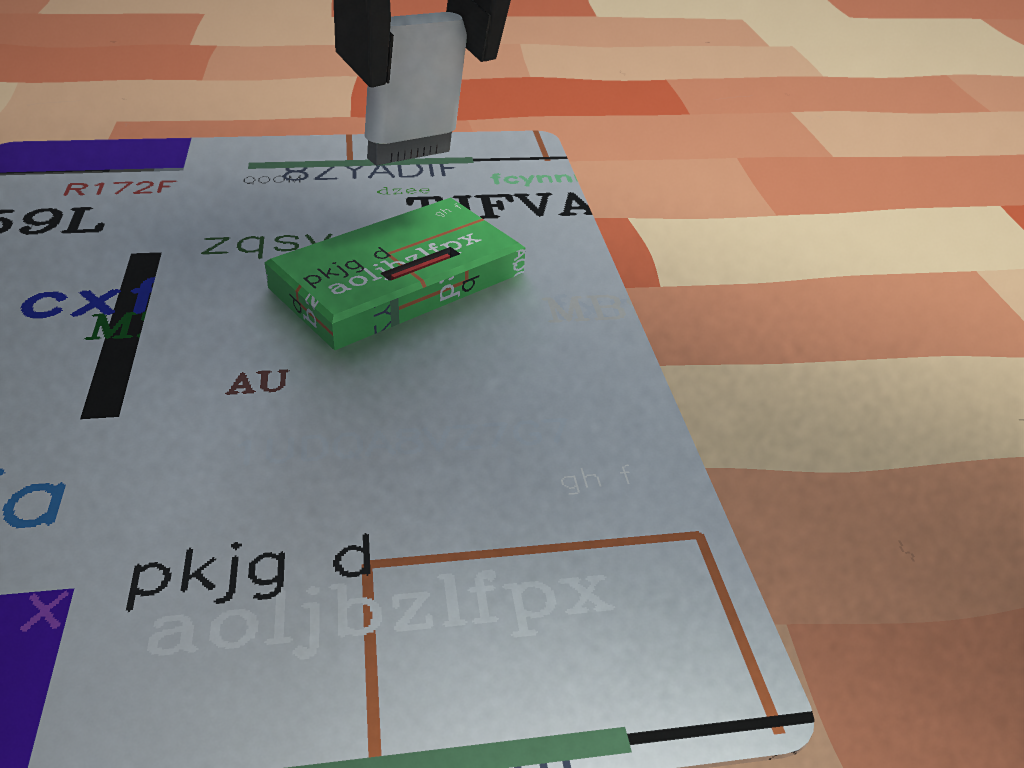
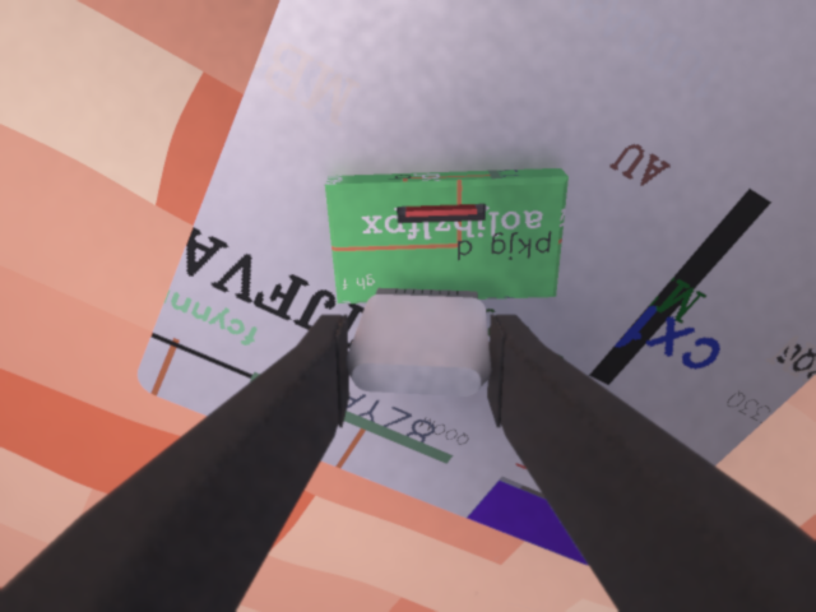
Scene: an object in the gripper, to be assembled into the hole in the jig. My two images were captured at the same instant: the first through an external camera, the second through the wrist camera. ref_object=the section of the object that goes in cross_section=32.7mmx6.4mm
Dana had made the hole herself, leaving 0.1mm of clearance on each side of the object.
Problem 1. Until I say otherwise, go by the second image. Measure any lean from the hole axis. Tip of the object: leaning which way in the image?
Right
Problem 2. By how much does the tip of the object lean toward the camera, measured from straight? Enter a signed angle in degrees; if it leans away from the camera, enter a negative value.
-4.3°
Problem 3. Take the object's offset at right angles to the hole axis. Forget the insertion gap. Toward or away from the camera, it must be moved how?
Toward the camera
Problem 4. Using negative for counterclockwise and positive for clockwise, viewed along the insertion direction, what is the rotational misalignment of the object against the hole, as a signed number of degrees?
+2.0°
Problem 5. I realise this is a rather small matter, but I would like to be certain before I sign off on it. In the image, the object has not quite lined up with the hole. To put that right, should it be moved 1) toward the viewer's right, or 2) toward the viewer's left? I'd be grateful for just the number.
1
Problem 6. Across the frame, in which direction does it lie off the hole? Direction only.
left
